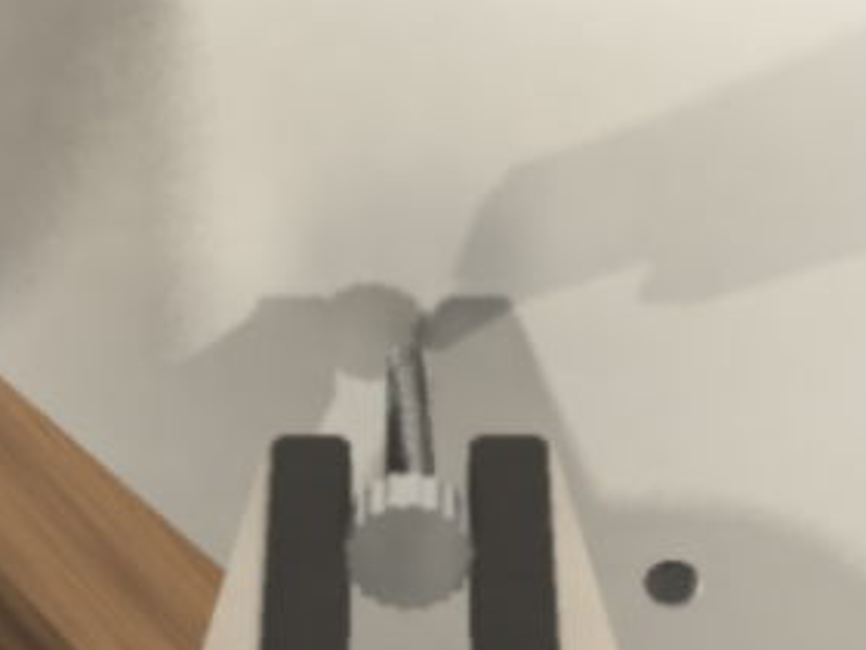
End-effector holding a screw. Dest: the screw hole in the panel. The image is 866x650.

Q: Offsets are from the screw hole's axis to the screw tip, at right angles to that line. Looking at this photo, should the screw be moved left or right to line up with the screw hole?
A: It should be moved right.

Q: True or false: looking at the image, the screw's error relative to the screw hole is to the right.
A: False

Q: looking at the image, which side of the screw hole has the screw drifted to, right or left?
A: left

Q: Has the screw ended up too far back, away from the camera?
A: No

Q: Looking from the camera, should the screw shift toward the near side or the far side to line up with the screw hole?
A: Far side
